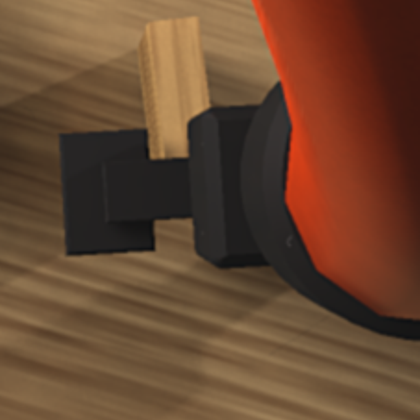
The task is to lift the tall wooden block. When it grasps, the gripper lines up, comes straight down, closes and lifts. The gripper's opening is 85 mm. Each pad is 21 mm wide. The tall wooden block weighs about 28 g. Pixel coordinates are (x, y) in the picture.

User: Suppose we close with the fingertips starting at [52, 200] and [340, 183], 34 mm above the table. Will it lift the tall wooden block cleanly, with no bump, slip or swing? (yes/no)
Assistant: yes
